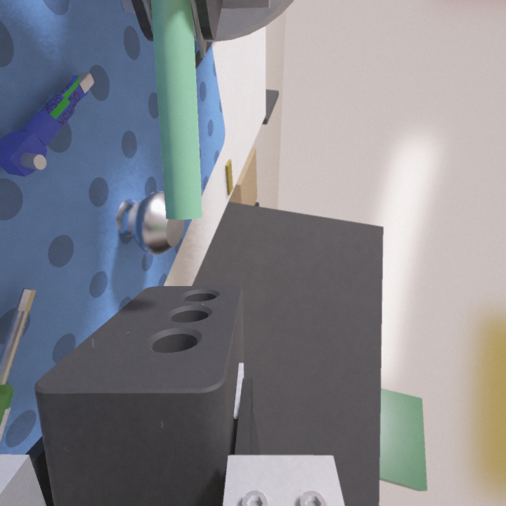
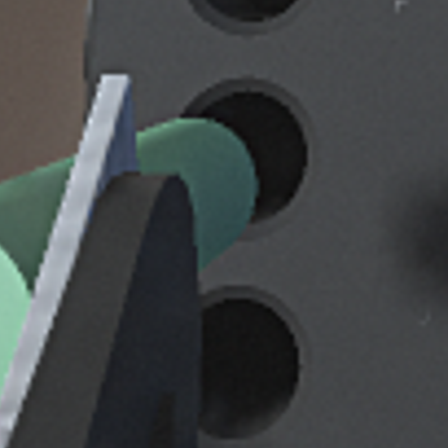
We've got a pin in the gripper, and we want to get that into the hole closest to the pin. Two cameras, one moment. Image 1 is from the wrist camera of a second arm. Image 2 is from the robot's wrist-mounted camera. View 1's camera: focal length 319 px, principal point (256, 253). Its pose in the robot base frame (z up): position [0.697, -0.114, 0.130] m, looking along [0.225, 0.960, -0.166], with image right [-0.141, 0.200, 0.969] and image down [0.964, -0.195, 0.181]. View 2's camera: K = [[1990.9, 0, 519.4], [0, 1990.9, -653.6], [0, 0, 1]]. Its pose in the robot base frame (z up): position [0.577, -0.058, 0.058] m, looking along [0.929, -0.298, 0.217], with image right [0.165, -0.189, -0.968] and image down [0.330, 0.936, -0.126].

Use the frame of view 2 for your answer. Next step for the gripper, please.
It's lined up and straight, so guide it straight in.
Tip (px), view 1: (184, 217)
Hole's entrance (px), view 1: (189, 313)
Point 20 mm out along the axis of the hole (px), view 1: (185, 235)
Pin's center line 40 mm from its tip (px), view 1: (173, 32)
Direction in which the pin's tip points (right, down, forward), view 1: [0.01, 0.98, 0.20]
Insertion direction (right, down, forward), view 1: [0.01, 0.98, 0.20]
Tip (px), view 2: (188, 190)
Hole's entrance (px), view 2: (243, 158)
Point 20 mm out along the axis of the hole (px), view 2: (199, 183)
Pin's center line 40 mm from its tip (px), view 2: (36, 278)
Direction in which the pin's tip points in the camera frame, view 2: [0.01, 0.31, 0.95]
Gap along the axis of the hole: 24.3 mm
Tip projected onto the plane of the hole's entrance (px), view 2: (243, 158)
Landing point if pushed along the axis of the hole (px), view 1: (189, 313)
